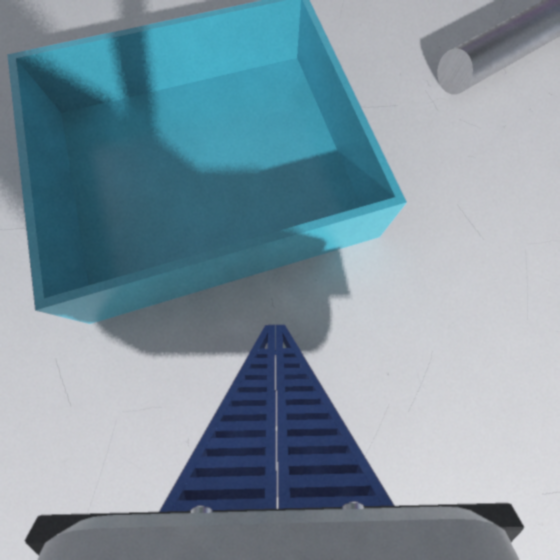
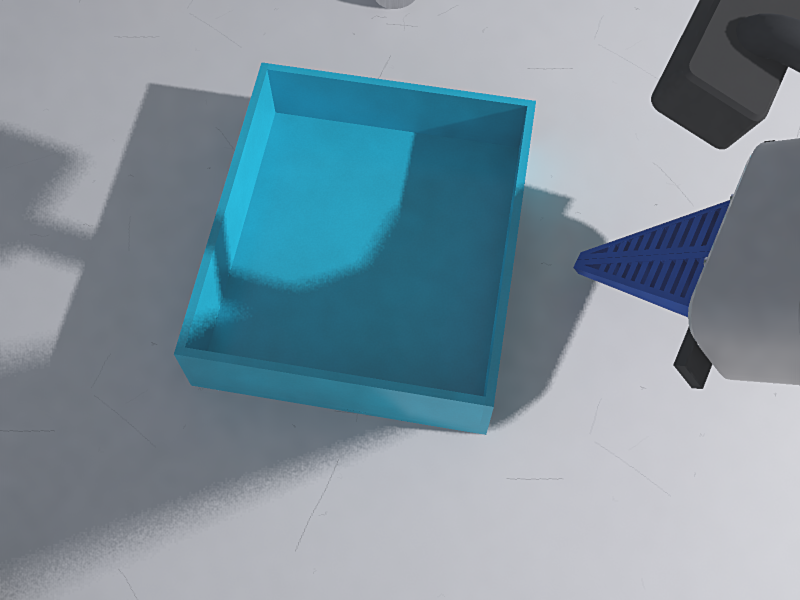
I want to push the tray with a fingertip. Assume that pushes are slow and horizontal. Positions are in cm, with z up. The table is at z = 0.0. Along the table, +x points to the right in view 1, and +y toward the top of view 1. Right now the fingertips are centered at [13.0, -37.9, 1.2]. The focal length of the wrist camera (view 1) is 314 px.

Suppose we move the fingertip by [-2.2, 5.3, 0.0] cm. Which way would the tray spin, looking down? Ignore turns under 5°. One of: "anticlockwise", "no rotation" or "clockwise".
no rotation
